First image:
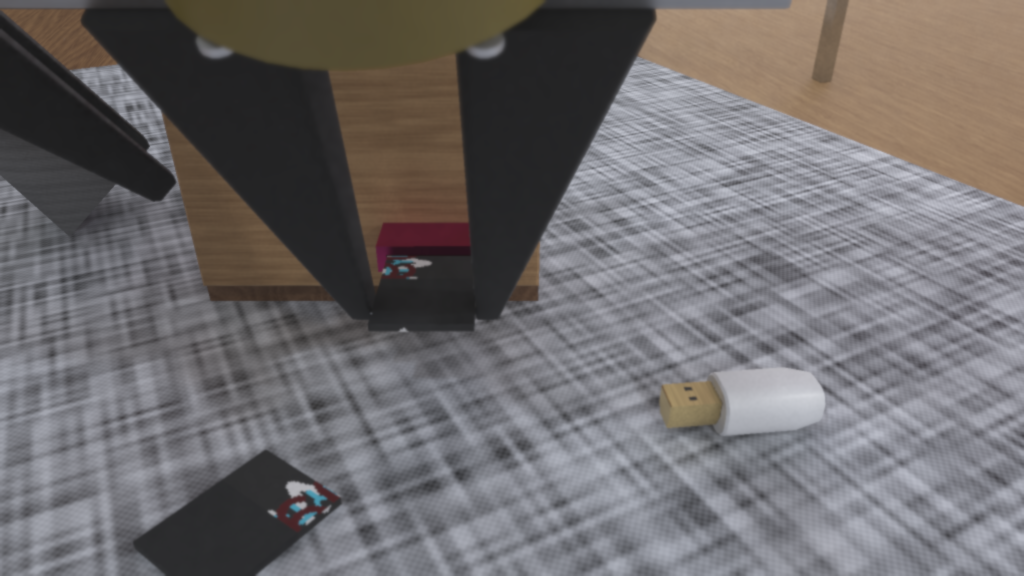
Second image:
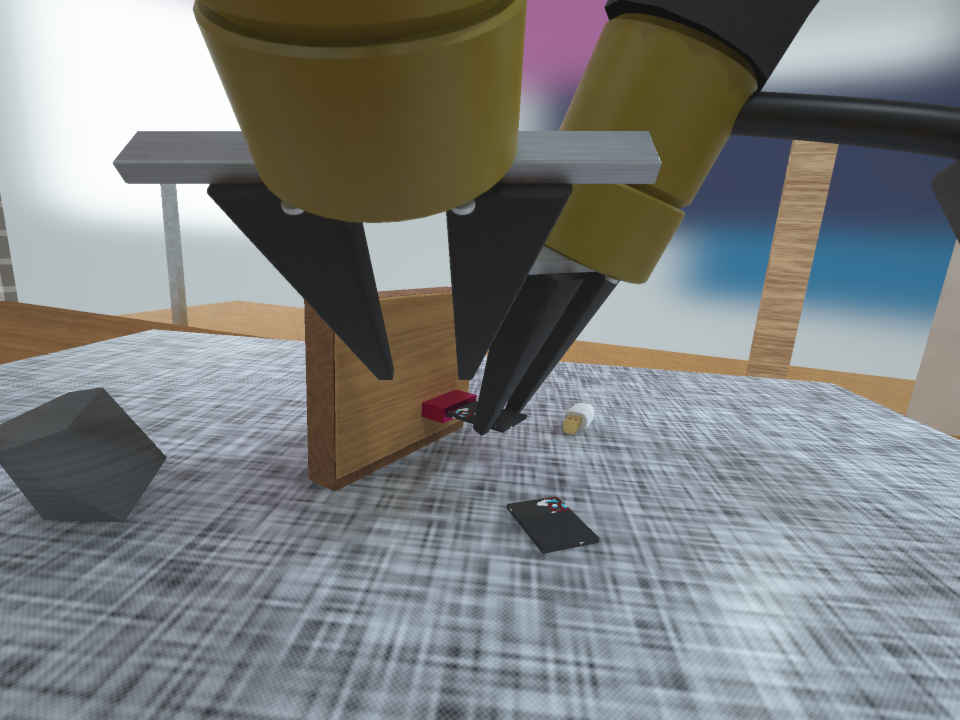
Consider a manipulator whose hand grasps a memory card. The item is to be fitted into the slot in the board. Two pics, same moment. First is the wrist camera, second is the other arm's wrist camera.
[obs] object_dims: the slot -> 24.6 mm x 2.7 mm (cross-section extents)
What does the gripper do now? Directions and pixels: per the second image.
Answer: It's lined up and straight, so push it straight in.
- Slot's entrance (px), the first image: [433, 259]
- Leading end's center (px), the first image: [433, 259]
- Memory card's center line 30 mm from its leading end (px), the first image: [421, 323]
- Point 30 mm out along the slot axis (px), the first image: [421, 323]
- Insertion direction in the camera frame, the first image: [0.00, -0.52, 0.85]
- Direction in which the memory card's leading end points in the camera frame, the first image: [0.00, -0.52, 0.85]
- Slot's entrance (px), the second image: [460, 408]
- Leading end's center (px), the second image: [461, 408]
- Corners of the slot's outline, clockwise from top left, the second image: [446, 412], [474, 400], [473, 405], [446, 417]
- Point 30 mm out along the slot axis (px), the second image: [511, 422]
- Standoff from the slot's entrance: 0.2 mm
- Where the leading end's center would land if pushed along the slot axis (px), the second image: [460, 408]
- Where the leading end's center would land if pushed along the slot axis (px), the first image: [433, 258]
